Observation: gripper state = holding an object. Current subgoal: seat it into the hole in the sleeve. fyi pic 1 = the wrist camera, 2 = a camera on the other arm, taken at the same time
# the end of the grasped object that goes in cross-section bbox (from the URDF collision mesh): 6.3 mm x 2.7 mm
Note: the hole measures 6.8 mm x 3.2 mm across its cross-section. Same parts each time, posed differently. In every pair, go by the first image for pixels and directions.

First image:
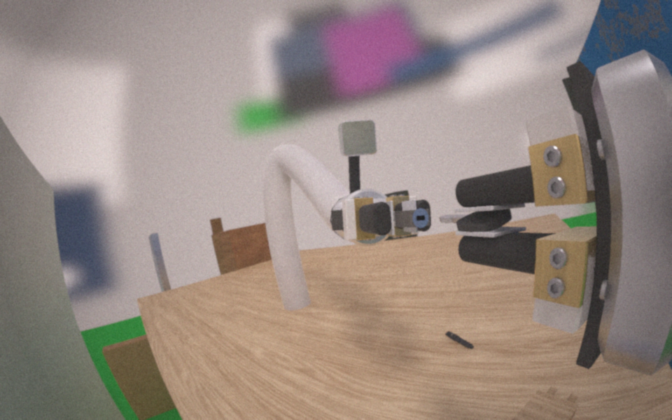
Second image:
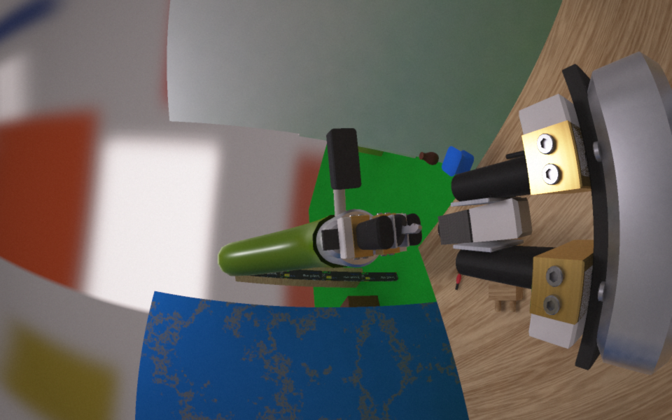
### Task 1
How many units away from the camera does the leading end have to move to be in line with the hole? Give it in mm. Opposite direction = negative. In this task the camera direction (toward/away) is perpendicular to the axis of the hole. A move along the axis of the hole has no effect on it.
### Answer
4

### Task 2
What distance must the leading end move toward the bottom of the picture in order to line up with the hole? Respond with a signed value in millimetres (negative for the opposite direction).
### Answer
-1

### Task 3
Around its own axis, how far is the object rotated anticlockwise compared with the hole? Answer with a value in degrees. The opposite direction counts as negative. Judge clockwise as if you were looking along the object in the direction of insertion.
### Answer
16
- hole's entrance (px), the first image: (420, 218)
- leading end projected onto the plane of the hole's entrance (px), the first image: (415, 219)
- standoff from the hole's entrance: 26 mm

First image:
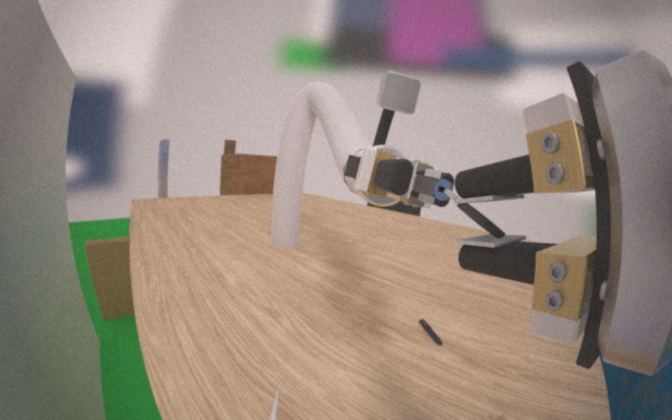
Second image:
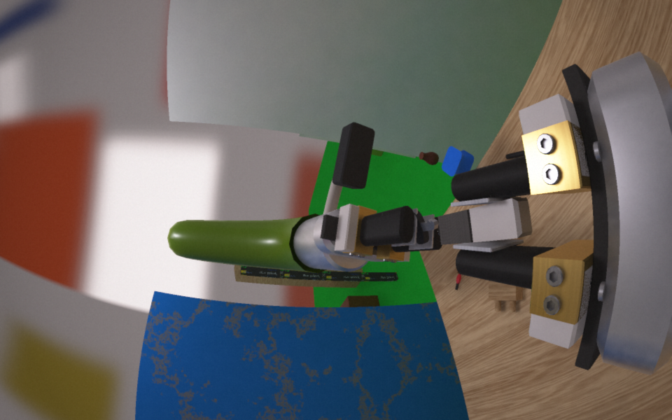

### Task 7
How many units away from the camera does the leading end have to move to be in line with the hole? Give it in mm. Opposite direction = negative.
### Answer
4

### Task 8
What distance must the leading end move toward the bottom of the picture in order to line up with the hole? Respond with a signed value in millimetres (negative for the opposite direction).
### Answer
0

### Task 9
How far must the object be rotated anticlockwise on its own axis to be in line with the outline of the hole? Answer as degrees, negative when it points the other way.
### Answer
13
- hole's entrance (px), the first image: (442, 189)
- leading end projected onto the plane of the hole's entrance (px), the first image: (436, 188)
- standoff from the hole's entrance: 9 mm

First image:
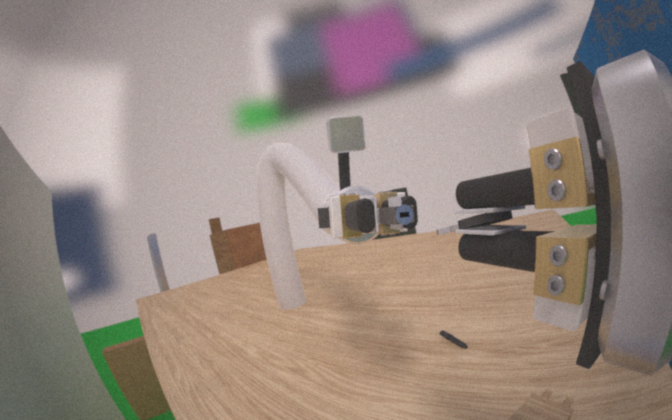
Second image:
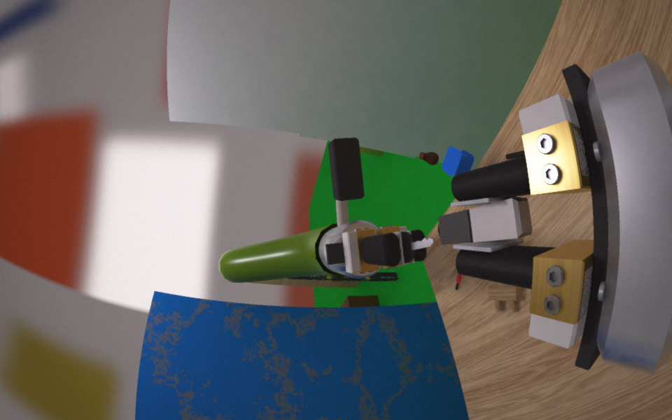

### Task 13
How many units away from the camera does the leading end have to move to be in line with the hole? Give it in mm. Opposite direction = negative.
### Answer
-6

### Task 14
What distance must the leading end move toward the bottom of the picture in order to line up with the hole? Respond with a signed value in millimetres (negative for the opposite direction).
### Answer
-10

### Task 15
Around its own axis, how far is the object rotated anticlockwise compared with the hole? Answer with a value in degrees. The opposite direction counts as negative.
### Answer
-1
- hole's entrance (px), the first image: (404, 214)
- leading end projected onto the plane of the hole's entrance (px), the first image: (412, 230)
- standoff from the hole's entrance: 26 mm

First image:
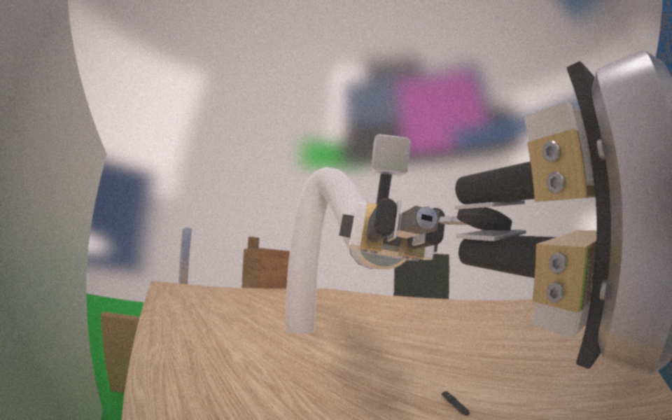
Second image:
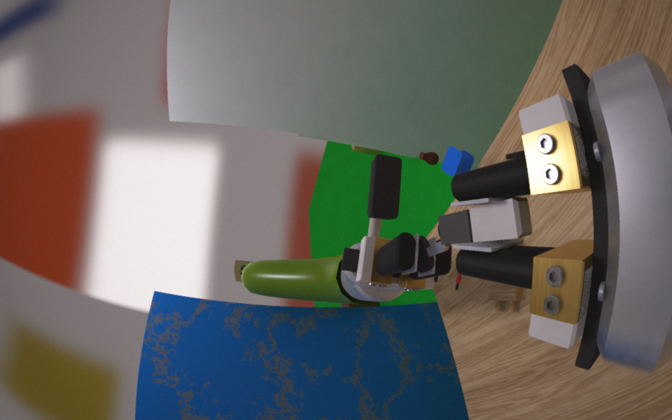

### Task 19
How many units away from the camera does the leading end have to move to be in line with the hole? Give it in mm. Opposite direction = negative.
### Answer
-6

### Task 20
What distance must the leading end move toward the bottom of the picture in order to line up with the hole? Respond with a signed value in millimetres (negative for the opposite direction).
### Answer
-4

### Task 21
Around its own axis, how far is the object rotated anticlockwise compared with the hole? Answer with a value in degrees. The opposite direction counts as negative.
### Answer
-8
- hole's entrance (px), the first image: (426, 217)
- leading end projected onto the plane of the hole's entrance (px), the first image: (438, 220)
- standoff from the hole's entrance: 1 mm

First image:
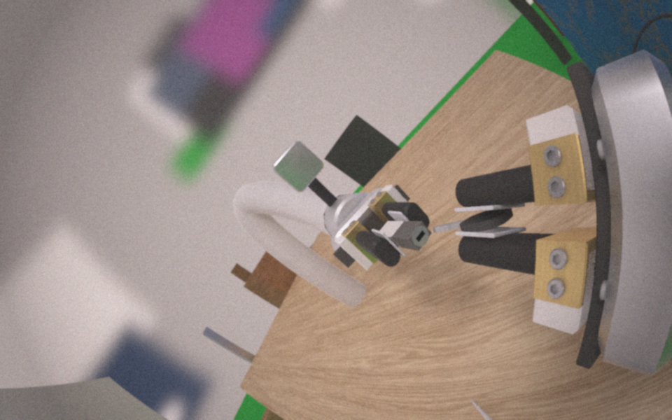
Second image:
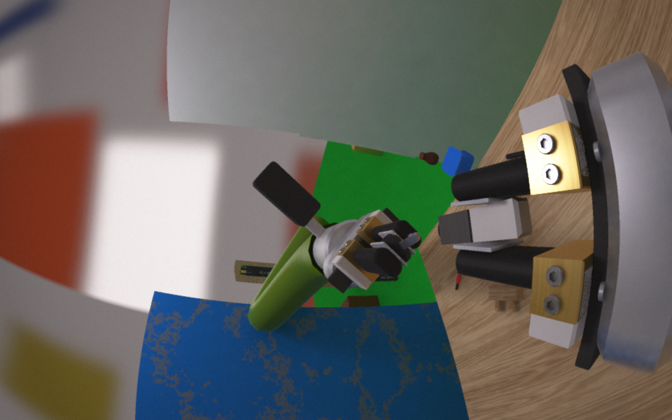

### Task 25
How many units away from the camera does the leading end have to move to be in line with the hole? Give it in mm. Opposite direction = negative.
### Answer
4

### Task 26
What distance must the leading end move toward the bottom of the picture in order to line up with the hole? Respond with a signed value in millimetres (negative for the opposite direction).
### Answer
4

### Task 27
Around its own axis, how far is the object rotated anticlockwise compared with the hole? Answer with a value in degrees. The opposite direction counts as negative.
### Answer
-29
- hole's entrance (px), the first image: (420, 236)
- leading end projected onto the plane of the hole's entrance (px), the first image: (414, 228)
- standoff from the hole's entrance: 19 mm

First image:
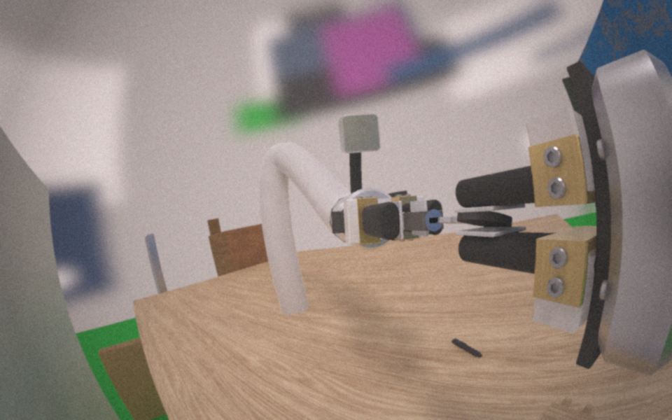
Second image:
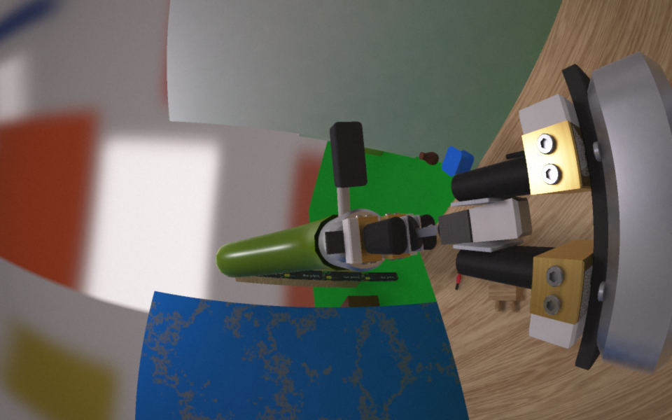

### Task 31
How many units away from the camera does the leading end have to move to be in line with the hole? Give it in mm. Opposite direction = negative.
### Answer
1

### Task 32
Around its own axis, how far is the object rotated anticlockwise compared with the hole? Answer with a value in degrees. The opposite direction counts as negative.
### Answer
-13
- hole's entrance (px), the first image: (434, 220)
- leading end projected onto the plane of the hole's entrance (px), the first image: (432, 220)
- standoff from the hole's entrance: 7 mm
